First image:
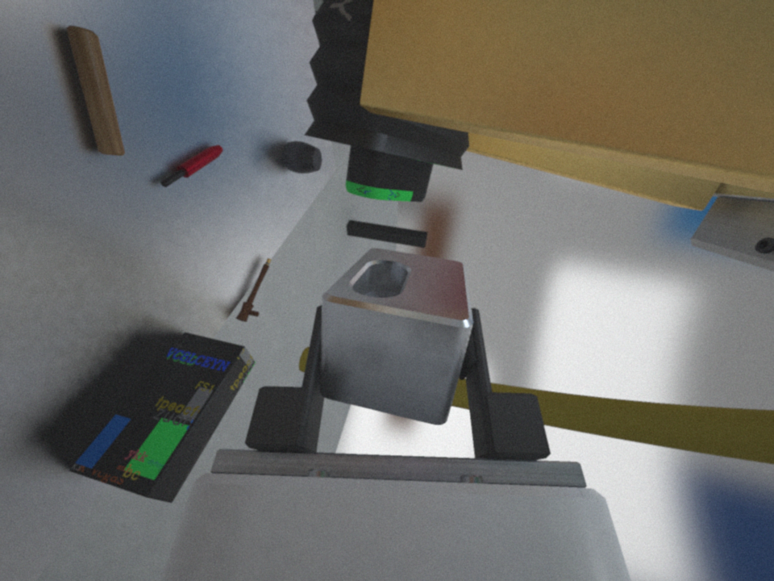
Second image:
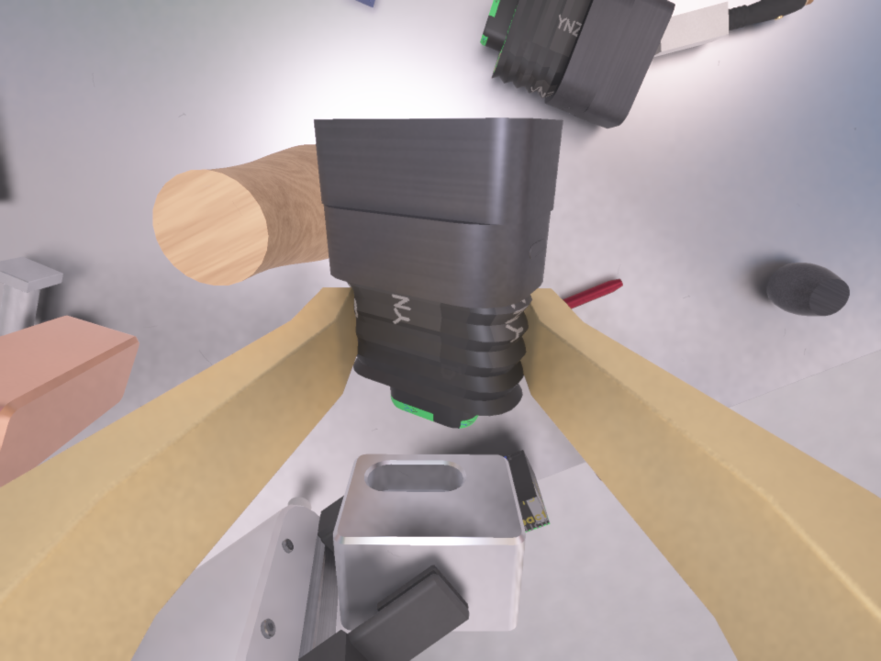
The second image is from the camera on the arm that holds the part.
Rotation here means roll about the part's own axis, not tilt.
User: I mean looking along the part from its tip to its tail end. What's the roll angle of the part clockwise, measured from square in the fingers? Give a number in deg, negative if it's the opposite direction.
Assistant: -31.0

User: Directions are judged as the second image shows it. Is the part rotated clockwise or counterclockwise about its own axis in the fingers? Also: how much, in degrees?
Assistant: Clockwise, 31.0°
